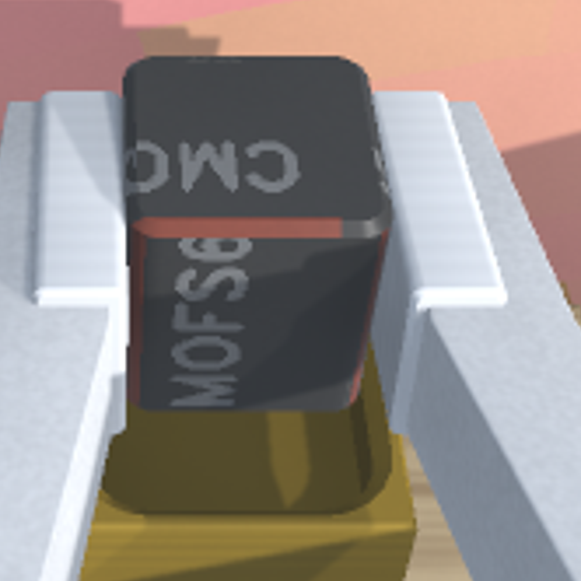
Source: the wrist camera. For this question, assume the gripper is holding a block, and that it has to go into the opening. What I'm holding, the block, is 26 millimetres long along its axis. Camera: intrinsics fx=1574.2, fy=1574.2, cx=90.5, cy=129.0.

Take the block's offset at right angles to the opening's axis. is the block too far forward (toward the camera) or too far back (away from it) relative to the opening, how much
too far back, 1.1 mm
